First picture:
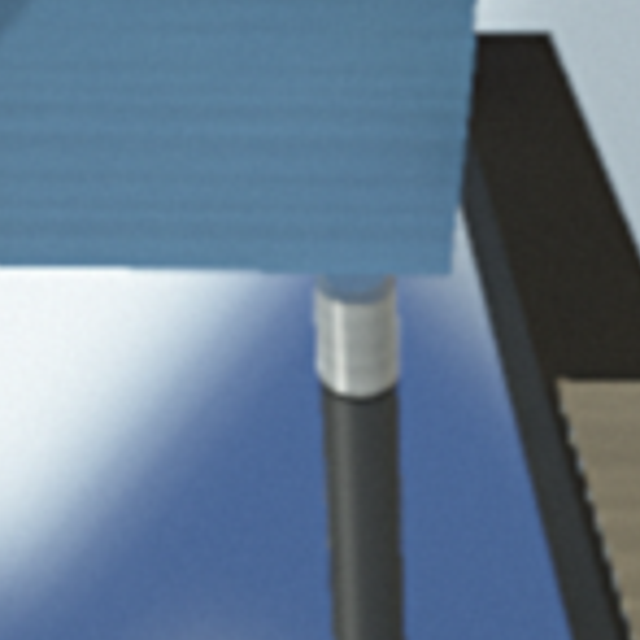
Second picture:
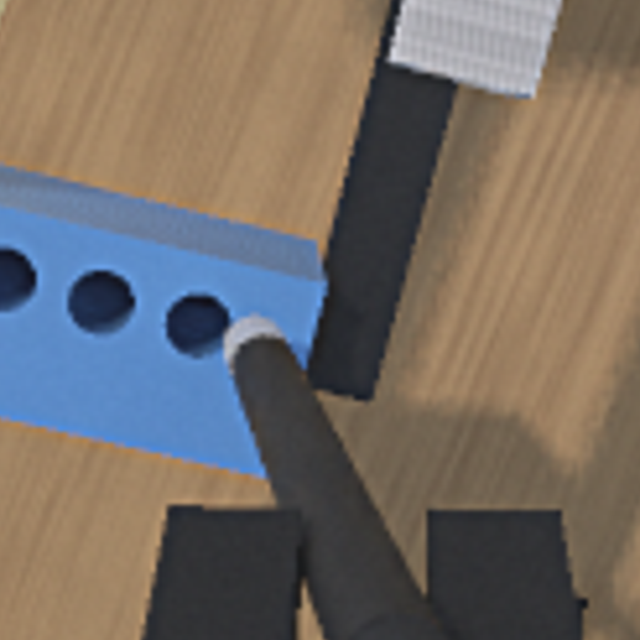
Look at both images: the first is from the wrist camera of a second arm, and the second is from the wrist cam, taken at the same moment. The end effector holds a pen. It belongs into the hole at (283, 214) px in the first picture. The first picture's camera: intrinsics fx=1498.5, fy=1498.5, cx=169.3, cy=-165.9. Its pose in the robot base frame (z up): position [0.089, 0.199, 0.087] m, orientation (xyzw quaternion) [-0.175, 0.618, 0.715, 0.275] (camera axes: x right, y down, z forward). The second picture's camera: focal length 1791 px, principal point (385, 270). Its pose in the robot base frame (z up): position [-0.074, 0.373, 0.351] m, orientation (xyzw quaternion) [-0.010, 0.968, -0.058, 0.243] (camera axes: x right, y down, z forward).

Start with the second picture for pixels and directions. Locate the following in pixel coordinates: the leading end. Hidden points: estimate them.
(254, 345)
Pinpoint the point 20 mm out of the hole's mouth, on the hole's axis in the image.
(194, 354)
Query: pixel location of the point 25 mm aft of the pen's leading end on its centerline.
(272, 387)
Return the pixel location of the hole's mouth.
(198, 325)
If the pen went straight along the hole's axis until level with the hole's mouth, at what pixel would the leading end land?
(254, 335)
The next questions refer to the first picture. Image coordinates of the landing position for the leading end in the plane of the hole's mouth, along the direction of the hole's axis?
(358, 218)
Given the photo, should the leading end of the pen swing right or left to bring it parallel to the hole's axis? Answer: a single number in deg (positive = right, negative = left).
+5
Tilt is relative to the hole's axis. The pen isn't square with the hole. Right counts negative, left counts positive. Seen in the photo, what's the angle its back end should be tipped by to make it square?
5°
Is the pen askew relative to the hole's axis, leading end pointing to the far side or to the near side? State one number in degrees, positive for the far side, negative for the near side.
0
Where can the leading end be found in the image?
(355, 272)
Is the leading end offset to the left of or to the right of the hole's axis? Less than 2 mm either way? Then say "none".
Right
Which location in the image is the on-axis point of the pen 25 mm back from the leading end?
(362, 456)
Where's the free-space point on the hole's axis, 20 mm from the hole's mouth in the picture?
(275, 367)
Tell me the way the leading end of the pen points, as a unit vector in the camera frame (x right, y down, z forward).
[-0.07, -0.94, -0.34]
